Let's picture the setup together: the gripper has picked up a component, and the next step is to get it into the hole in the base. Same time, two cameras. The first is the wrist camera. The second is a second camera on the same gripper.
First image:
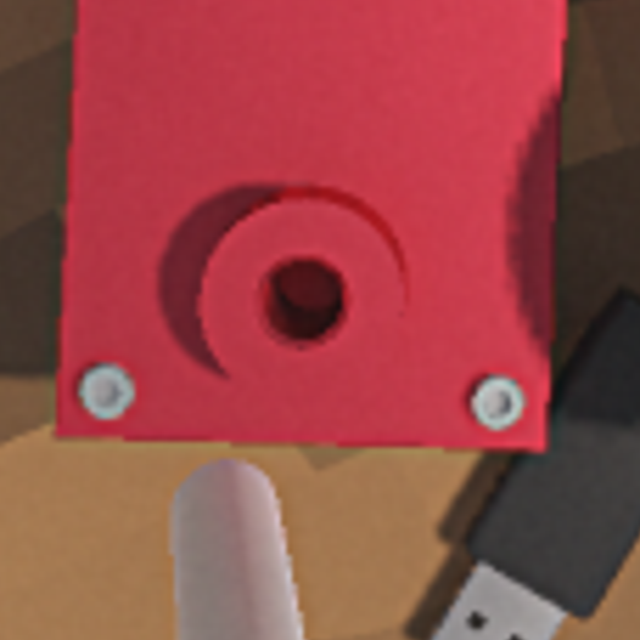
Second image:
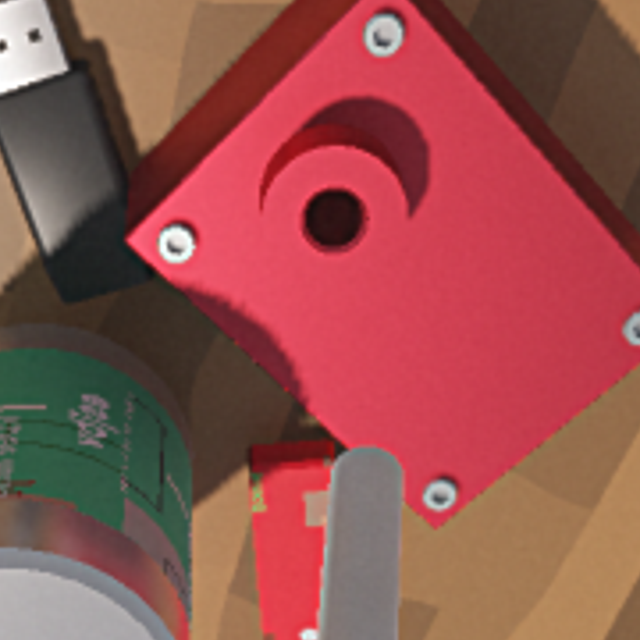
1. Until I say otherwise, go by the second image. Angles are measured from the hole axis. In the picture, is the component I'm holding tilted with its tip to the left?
No
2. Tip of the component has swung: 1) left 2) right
2
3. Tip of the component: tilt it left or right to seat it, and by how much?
Left by 7°
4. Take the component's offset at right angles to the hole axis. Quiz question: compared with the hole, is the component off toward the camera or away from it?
Toward it
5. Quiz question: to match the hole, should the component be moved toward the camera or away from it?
Away from it
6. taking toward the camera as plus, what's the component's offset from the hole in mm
+1.0 mm
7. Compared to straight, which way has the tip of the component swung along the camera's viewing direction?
Toward the camera
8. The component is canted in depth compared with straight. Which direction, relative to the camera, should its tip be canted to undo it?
Away from the camera
